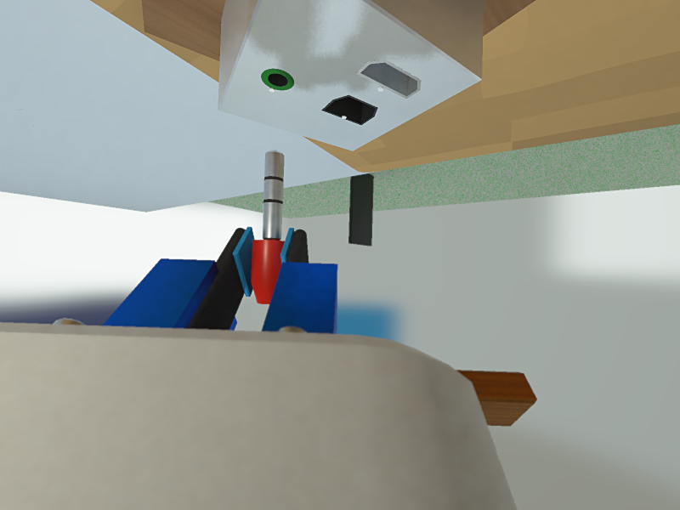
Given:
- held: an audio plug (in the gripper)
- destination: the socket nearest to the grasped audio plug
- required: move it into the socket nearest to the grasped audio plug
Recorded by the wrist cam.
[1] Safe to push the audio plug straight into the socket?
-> Yes. It's lined up and straight, so slide it straight in.
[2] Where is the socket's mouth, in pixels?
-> (277, 80)
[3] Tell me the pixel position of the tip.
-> (274, 152)
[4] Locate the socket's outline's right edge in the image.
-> (287, 81)
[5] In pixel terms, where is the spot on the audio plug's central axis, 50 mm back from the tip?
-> (269, 300)
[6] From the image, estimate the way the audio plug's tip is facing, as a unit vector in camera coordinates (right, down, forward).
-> [0.03, -1.00, 0.02]
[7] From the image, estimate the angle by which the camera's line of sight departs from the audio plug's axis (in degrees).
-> 69 degrees
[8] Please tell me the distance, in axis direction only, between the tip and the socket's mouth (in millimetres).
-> 25 mm
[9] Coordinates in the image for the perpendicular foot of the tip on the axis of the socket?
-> (275, 152)
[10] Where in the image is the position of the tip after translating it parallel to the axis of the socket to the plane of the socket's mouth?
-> (277, 80)
